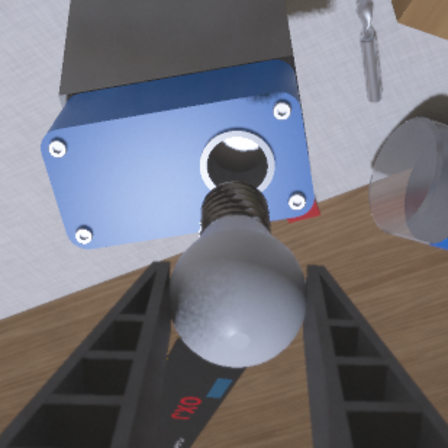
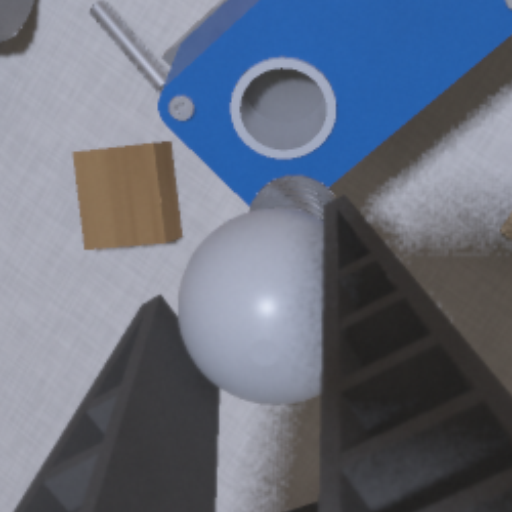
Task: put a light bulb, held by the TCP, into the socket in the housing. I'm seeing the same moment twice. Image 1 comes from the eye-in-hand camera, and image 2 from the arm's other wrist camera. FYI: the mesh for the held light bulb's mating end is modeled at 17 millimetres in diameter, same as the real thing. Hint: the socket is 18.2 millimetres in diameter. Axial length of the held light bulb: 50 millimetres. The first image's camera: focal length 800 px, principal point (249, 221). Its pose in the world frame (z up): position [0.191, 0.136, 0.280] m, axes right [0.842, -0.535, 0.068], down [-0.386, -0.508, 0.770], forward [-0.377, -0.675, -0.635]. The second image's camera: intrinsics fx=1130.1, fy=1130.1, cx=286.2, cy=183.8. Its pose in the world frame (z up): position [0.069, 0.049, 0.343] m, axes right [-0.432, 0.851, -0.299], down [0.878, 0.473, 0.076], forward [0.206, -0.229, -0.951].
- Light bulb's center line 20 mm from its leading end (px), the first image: (236, 255)

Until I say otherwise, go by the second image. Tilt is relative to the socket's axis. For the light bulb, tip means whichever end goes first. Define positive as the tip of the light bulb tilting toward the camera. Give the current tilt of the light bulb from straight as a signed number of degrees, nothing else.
-3

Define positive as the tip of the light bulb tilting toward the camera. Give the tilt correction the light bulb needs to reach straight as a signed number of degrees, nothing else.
3
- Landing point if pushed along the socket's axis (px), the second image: (299, 133)
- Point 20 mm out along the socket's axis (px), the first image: (236, 194)
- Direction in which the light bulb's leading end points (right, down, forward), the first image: [-0.03, -0.52, 0.85]
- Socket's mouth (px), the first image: (237, 166)
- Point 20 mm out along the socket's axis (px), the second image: (280, 143)
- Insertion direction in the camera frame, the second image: [0.02, -0.39, 0.92]

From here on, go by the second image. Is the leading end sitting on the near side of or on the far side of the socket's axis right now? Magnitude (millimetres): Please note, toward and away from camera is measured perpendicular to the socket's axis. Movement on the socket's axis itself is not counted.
5.2 mm to the far side

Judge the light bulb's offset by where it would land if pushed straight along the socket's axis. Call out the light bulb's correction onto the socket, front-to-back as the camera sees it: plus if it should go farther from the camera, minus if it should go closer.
-5.2 mm
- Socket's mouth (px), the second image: (283, 109)
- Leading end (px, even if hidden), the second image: (296, 217)
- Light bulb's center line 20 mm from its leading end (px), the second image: (285, 263)
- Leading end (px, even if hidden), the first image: (234, 209)
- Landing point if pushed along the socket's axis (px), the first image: (237, 146)

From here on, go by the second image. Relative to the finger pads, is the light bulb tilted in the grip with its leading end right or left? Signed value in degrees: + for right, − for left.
+2

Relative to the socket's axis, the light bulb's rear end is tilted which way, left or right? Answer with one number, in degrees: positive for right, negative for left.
-5
